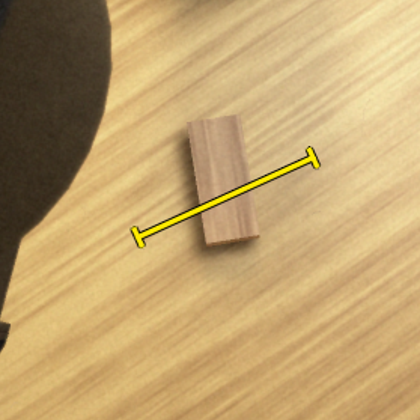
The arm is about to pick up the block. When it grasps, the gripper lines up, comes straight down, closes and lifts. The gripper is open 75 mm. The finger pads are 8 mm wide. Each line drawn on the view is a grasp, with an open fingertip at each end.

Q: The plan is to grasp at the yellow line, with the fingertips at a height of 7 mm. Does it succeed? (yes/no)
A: yes
